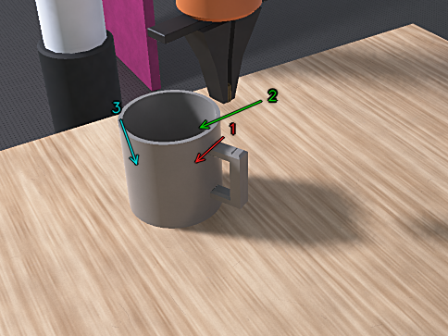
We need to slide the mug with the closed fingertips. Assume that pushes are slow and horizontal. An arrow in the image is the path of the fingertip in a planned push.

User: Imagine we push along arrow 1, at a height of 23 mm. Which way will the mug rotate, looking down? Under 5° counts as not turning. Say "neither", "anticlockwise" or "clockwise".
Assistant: neither
